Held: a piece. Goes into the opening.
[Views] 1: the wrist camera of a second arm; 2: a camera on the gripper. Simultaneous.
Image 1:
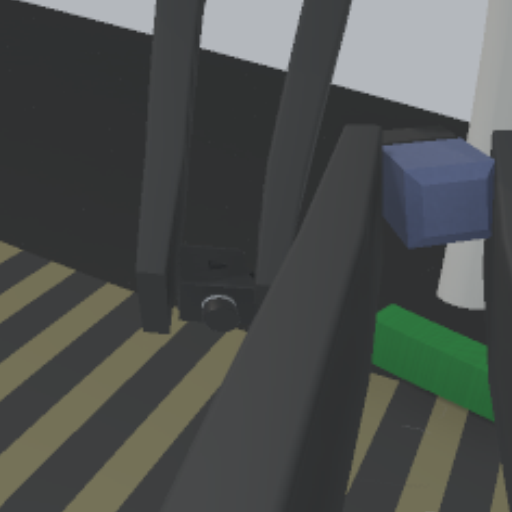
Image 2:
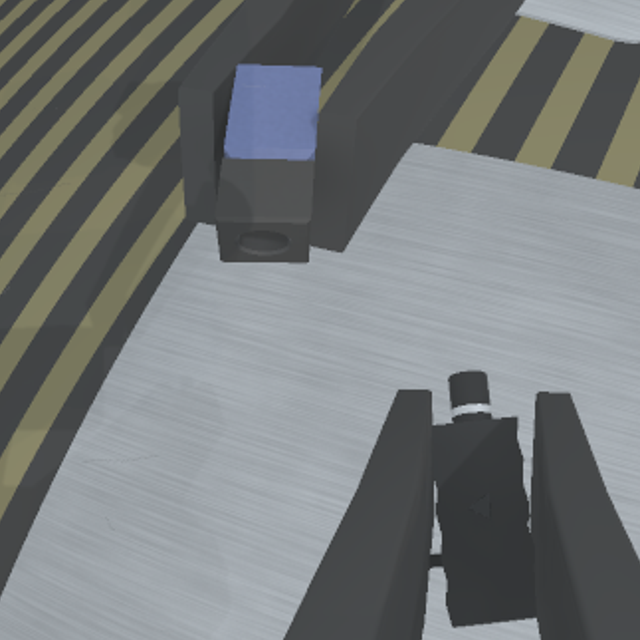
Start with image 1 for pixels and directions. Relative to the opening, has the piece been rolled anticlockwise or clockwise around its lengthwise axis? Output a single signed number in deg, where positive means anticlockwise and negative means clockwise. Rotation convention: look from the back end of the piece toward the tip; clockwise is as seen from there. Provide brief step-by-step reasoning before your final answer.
Across its tip, its midline runs from (203, 318) to (239, 321)
Matched to the opening, that would run from (203, 322) to (239, 317)
So it's rolled about 13° anticlockwise
Final answer: +13
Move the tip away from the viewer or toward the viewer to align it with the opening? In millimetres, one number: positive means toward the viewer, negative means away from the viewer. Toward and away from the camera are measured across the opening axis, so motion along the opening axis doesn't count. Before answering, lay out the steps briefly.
Image 1: tip at (221, 320), opening at (403, 160)
Image 2: tip at (467, 375), opening at (263, 243)
Let g be the gap along the axis, d the offset away from image 1's camera, and s the offset to the right in image 1
s ≈ -31.4 mm
In image 1 it looks 4.1 mm out along the axis: 0.31 g - 0.85 d - 0.42 s = 4.1
In image 2 it looks 15.5 mm out along the axis: 0.84 g + 0.53 d - 0.12 s = 15.5
Solving: g = 5.9 mm, d = 12.8 mm
Final answer: +12.8
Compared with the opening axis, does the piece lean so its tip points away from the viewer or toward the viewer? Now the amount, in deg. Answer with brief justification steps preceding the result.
Tip at (221, 320)
30 mm back along its center line: (208, 264)
If it were straight, that would be at (215, 254)
The difference has a component of 6.6 px away from the viewer
At about 5.55 px/mm, that's 6.6 / 5.55 = 1.2 mm
Its back end leans asin(1.2 / 30) = 2° that way, so its tip points toward the viewer
Final answer: 2° toward
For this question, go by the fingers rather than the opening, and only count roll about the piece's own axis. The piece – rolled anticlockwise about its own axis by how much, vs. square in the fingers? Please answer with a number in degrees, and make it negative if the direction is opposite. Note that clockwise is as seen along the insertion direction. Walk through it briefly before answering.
Across its tip, its midline runs from (203, 318) to (239, 321)
Square in the fingers, that would run from (203, 319) to (239, 321)
So it's rolled about 0°
Final answer: 0
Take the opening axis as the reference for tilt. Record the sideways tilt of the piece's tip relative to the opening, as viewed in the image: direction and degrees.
Right, 4°
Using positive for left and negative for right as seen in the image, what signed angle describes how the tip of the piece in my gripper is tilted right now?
-4°
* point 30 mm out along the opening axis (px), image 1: (362, 122)
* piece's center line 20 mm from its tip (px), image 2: (484, 525)
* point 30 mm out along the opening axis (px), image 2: (253, 520)
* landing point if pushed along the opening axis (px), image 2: (464, 335)
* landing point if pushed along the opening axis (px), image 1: (223, 336)
